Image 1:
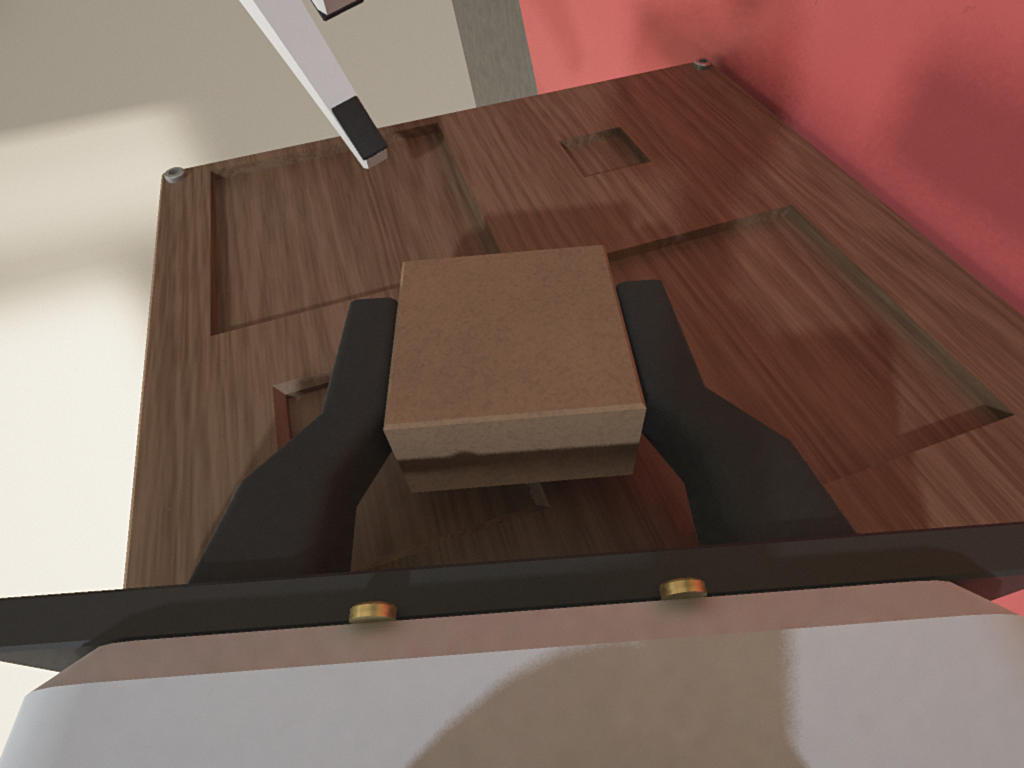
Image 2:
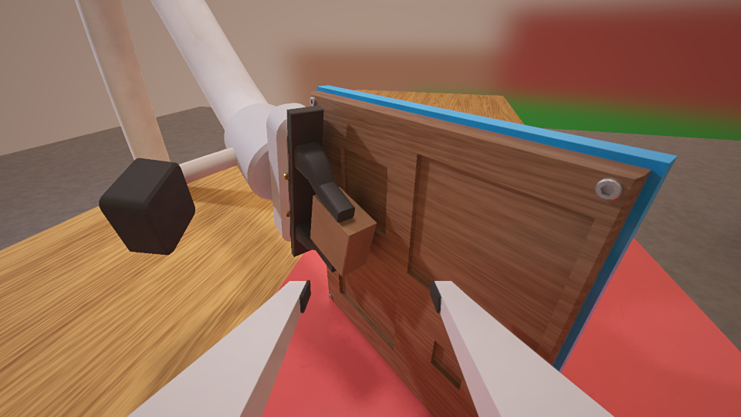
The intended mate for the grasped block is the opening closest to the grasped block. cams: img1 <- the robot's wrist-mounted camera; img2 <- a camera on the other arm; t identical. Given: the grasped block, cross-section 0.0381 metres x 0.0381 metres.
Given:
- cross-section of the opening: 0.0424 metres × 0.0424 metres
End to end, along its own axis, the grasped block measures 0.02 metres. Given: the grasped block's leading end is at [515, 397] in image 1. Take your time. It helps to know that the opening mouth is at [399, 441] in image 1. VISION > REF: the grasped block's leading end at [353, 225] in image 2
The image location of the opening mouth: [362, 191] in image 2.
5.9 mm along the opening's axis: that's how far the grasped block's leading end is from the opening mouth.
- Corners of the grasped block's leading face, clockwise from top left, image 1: [425, 337], [596, 322], [628, 473], [415, 491]
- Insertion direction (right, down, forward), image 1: [0.04, 0.59, 0.81]
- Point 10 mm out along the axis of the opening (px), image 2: [348, 195]
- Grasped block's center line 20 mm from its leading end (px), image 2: [327, 236]
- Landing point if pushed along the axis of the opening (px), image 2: [360, 222]
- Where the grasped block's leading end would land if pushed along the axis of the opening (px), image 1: [517, 414]

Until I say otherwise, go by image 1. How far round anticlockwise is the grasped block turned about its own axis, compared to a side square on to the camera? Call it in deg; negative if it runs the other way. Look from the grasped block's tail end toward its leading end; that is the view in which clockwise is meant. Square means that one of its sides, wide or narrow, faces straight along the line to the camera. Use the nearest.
-1.5

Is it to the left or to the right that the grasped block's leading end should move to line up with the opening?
Left

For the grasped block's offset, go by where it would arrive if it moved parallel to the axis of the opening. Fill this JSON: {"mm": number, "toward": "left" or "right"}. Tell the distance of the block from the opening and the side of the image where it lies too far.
{"mm": 24.1, "toward": "right"}

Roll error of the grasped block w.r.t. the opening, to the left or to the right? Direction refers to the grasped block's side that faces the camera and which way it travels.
Left

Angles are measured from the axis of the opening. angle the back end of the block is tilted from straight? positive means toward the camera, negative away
-2.7°

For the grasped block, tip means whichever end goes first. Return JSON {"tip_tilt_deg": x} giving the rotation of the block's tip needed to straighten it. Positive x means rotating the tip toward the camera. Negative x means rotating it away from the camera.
{"tip_tilt_deg": -2.7}

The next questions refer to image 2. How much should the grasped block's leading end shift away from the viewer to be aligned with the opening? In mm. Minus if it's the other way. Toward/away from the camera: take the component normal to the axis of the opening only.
-15.5

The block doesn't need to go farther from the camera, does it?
No, it doesn't.
